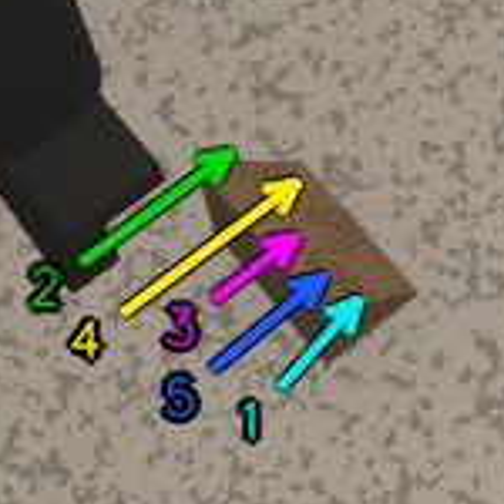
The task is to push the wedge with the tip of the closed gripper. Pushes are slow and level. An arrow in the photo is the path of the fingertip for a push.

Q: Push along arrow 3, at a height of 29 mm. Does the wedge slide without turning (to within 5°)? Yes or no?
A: Yes
